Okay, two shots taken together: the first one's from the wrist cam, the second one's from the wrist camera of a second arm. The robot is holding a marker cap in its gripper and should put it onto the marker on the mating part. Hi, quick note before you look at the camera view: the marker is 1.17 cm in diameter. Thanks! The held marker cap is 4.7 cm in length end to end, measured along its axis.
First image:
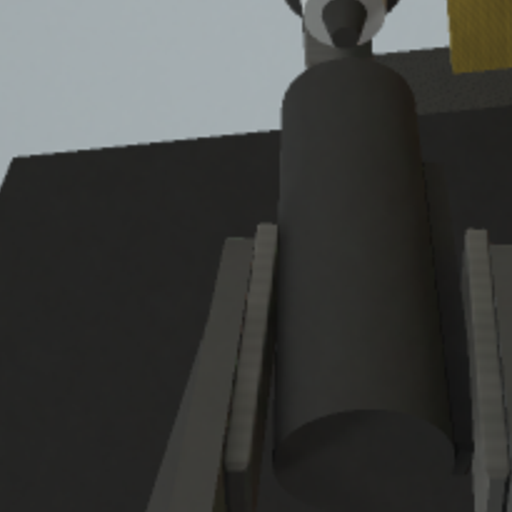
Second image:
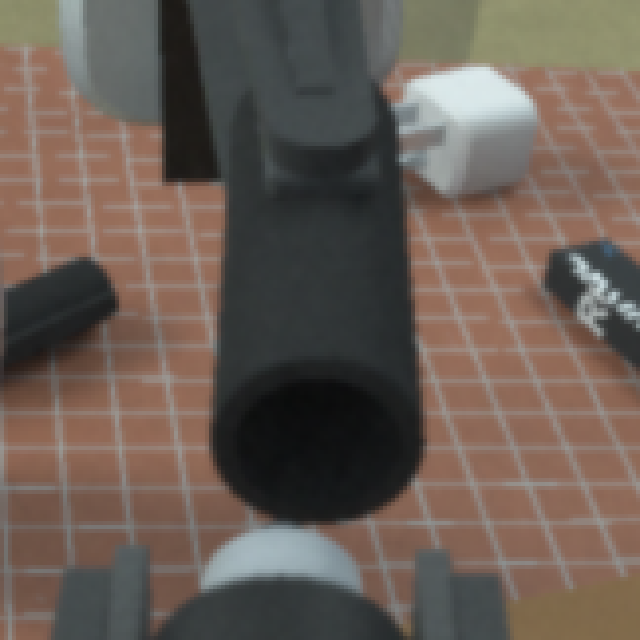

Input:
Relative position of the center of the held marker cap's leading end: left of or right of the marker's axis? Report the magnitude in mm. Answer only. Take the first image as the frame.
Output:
0.0 mm
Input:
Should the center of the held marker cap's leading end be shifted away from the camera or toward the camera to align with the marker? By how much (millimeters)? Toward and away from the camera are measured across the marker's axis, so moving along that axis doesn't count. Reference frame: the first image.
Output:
toward, 2.4 mm
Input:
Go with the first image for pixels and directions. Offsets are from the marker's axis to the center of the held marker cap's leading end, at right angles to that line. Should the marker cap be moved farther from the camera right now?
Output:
No
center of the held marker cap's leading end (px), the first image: (348, 108)
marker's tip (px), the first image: (345, 38)
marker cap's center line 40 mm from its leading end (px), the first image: (361, 395)
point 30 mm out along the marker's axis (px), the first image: (353, 214)
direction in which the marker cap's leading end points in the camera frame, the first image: [-0.04, -0.61, 0.79]
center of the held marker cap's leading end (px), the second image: (317, 445)
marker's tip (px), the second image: (282, 539)
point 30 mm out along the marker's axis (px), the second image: (286, 295)
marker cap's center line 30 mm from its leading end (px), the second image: (315, 229)
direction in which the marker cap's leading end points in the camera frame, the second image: [0.00, 0.53, -0.85]
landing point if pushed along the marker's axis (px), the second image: (318, 541)
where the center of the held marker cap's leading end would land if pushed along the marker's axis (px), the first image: (346, 53)
